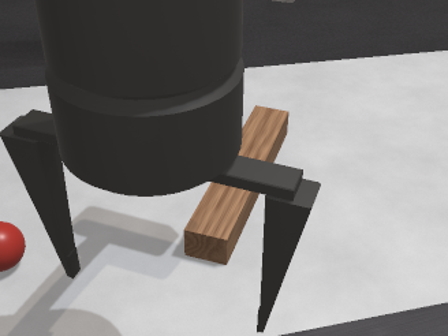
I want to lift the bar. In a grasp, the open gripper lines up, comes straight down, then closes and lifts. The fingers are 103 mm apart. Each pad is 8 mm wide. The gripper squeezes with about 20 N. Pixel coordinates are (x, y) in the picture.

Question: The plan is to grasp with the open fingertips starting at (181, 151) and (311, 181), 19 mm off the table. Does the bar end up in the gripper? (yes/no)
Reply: yes
